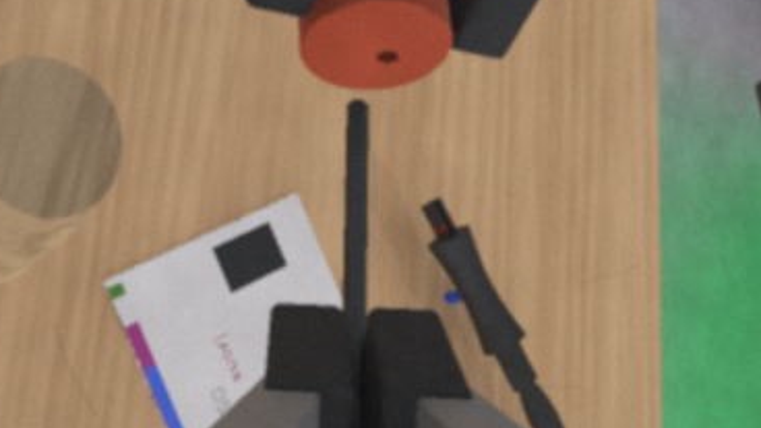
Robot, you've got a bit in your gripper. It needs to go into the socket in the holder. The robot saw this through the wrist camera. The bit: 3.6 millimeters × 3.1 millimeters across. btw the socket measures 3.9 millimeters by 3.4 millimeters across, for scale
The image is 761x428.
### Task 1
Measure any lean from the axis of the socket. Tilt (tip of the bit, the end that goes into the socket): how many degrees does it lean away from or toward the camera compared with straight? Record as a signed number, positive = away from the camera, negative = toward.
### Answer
-4°
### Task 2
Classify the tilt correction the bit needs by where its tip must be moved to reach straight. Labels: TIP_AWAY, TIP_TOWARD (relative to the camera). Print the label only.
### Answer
TIP_AWAY
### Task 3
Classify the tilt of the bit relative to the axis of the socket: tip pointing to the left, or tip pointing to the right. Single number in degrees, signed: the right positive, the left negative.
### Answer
4
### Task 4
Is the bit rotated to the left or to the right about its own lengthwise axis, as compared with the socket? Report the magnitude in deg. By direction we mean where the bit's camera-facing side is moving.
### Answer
Can't tell exactly from this view: somewhere between 44° left and 6° left. I'd look again from closer, or from another side.
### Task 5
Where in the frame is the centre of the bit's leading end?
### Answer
(357, 103)
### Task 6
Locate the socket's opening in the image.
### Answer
(387, 57)
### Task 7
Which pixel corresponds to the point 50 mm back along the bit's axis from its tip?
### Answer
(352, 420)
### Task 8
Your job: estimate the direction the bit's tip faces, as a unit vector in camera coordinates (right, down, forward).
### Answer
[0.05, -0.89, 0.46]
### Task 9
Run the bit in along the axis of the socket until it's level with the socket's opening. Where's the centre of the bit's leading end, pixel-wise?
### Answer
(354, 62)
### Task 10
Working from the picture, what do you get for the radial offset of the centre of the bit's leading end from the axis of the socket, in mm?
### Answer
5.2 mm
